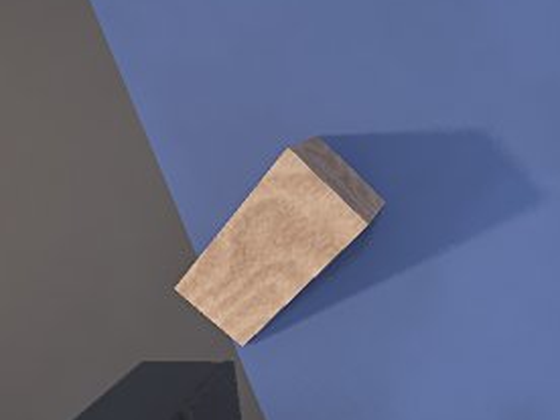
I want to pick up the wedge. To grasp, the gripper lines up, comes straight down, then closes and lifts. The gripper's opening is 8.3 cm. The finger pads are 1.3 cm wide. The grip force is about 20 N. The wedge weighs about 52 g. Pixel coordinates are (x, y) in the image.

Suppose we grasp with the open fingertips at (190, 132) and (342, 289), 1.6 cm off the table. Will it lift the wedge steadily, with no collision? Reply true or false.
true
